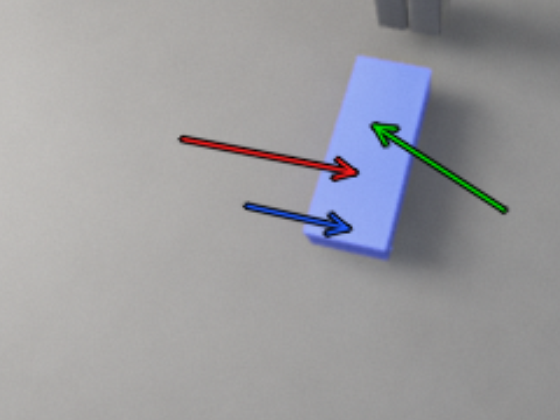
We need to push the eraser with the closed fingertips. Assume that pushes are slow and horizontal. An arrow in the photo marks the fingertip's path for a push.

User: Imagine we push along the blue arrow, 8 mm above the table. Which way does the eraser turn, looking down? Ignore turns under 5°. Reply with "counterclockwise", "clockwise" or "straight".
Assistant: counterclockwise

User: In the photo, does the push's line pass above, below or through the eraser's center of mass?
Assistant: Below it

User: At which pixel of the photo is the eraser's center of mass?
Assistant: (372, 154)

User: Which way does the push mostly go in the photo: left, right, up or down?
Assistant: right

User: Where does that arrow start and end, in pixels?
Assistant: From (246, 206) to (347, 228)
